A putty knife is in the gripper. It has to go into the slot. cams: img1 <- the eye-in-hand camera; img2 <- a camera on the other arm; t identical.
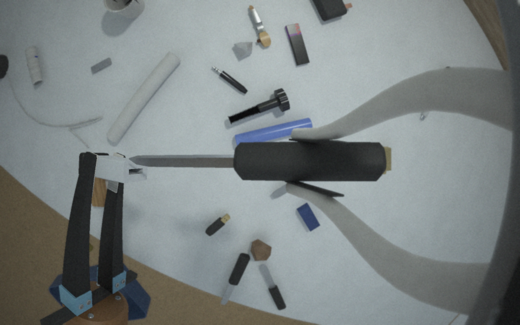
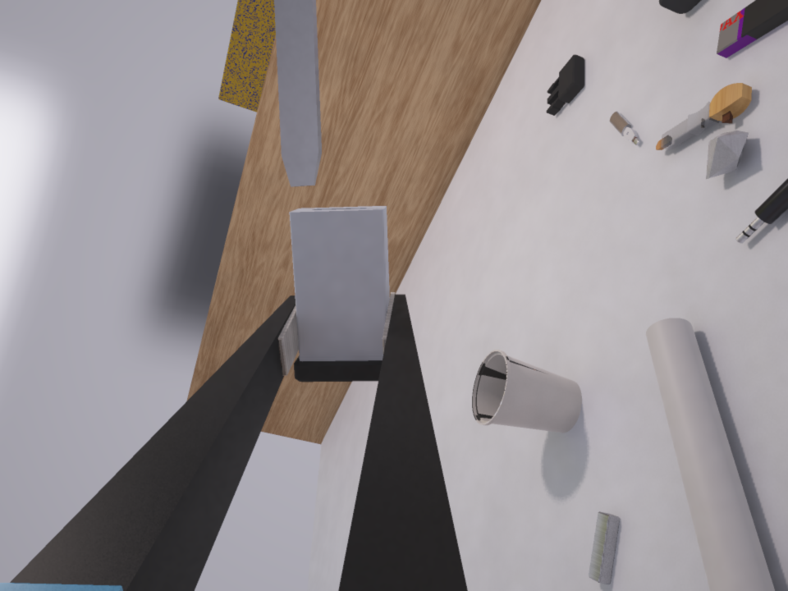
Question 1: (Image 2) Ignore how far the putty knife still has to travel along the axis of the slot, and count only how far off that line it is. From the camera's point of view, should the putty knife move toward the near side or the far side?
Toward the near side.
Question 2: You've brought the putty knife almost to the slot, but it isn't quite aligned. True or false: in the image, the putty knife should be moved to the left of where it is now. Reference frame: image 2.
False
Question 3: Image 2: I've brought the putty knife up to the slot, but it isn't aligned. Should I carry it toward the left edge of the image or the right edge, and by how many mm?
The right edge, 9 mm
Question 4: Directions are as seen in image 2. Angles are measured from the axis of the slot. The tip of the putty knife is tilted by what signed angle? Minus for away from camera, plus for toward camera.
+6°
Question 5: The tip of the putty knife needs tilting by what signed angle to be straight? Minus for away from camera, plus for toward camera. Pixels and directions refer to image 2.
-6°
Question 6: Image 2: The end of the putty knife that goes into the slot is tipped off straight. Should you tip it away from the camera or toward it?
away
